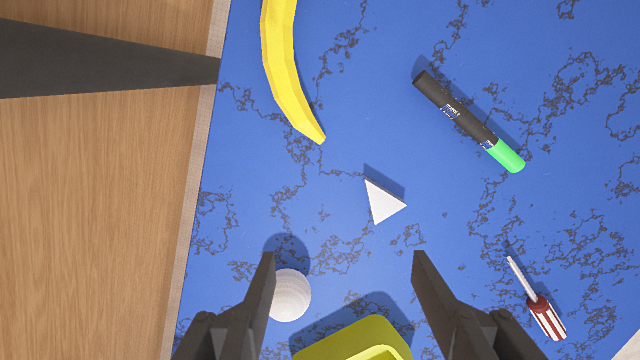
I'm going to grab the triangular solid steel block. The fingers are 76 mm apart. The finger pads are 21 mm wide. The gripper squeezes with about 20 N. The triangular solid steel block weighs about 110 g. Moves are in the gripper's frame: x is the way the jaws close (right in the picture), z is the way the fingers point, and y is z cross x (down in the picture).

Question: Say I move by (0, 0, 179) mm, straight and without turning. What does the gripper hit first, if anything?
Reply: The triangular solid steel block

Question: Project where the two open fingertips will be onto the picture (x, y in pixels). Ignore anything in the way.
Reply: (299, 168) and (365, 167)

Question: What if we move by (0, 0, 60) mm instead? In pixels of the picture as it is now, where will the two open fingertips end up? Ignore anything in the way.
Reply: (288, 217) and (388, 216)

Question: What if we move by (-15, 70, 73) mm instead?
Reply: (277, 280) and (363, 279)

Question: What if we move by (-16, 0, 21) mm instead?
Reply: (254, 246) and (375, 244)

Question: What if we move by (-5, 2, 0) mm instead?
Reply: (265, 270) and (402, 269)

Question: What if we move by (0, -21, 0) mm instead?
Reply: (272, 235) and (415, 233)

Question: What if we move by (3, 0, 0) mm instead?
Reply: (280, 267) and (417, 266)

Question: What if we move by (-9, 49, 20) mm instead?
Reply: (272, 308) and (383, 308)
